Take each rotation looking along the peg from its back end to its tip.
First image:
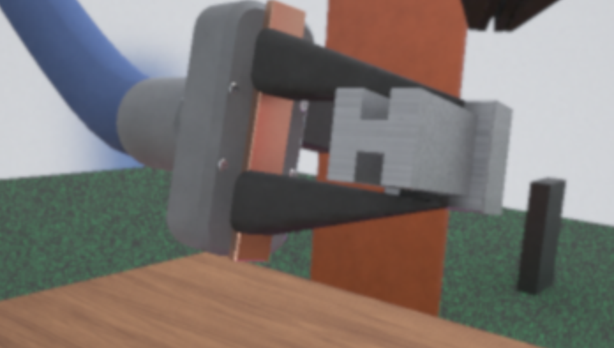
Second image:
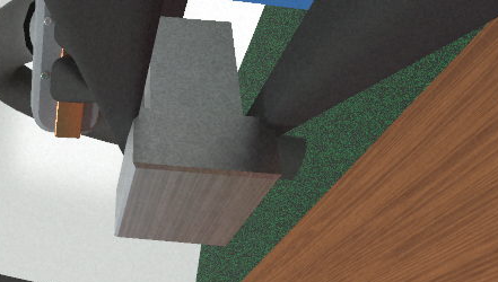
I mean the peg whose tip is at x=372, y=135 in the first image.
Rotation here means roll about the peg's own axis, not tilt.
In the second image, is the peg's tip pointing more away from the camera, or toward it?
away
